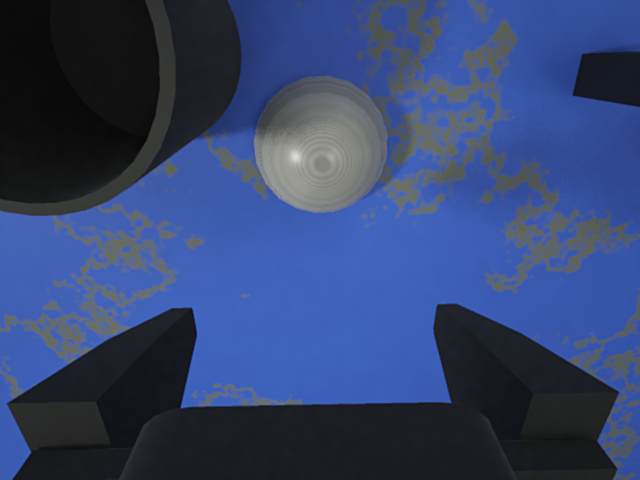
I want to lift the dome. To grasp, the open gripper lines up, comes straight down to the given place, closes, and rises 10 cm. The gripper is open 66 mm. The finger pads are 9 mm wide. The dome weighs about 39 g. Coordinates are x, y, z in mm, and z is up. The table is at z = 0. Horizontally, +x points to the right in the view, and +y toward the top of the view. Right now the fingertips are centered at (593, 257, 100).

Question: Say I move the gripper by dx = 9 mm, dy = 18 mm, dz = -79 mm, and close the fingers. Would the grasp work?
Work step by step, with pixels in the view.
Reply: Open fingertips: (258, 174) and (408, 173)
Their height above the table: 21 mm
Way in: clear.
The fingers overlap it by 11 mm from their tips.
They meet a corner or a slope.
That's too steep for friction to hold.
Answer: No

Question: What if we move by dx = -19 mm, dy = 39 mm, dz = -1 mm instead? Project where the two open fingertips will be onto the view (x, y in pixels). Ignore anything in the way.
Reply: (87, 182) and (373, 179)

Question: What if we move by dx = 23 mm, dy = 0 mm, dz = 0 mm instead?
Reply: (280, 319) and (518, 316)

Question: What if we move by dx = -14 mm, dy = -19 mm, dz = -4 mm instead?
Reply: (162, 364) and (379, 361)

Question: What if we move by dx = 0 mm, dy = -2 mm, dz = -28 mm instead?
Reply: (217, 276) and (410, 273)

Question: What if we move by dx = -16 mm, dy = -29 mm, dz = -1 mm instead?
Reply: (156, 394) and (369, 391)

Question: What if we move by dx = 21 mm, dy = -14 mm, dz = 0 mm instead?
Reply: (275, 358) and (500, 354)

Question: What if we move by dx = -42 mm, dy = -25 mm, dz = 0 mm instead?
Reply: (67, 389) and (287, 385)
